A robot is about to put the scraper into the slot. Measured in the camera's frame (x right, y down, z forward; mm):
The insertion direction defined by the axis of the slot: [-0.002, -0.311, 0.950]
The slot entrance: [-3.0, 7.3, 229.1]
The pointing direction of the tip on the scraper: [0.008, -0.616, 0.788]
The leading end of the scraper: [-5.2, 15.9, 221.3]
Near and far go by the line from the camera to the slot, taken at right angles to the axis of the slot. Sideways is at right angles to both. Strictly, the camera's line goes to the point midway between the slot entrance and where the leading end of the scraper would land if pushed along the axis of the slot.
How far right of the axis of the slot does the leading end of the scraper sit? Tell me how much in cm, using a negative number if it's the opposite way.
-0.20

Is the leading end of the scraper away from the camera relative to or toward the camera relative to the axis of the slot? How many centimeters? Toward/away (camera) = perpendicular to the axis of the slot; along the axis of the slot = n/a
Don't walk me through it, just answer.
away, 0.58 cm

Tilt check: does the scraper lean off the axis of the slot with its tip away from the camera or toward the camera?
toward
